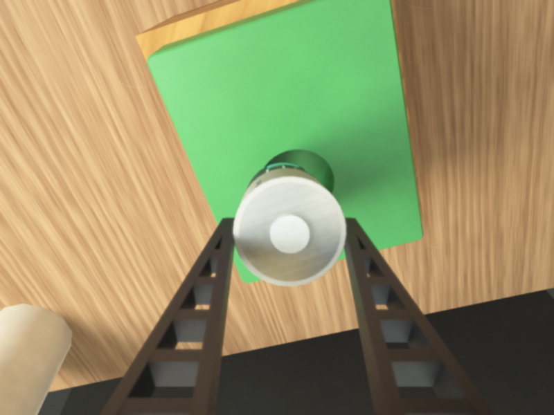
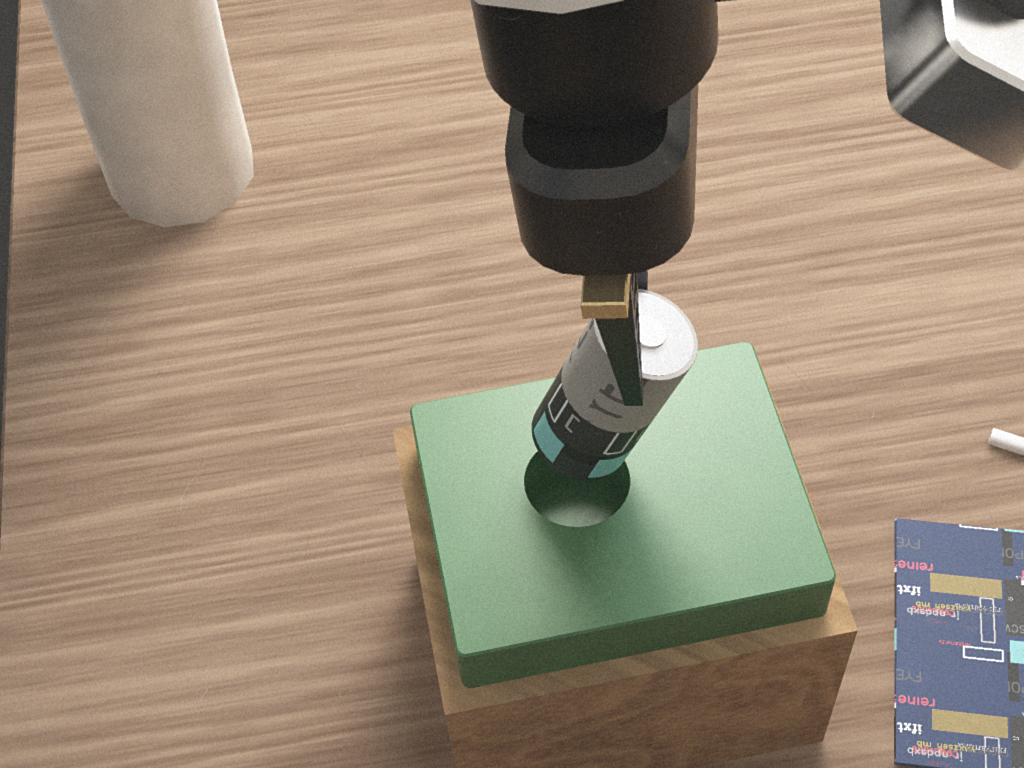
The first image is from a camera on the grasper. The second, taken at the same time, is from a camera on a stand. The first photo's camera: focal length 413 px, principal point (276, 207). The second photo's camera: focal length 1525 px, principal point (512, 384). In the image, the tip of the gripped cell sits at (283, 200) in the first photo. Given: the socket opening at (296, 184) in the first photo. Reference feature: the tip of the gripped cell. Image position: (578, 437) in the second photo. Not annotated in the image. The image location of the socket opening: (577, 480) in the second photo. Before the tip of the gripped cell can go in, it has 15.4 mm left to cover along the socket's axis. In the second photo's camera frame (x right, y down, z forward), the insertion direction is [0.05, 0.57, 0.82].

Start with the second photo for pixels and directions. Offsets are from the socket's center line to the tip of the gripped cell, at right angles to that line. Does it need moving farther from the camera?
No.

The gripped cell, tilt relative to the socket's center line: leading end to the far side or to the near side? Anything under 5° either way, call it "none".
none

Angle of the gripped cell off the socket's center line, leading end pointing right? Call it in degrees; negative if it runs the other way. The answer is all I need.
-20

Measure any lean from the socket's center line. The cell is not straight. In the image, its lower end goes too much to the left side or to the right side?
left
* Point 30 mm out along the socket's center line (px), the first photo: (302, 217)
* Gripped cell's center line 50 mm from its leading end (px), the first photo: (288, 224)
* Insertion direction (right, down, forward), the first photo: [-0.03, -0.50, 0.87]
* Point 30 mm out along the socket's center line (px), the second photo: (575, 431)
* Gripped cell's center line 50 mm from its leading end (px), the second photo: (633, 353)
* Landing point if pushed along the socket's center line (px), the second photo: (579, 462)
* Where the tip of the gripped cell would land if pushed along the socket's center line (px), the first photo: (281, 184)
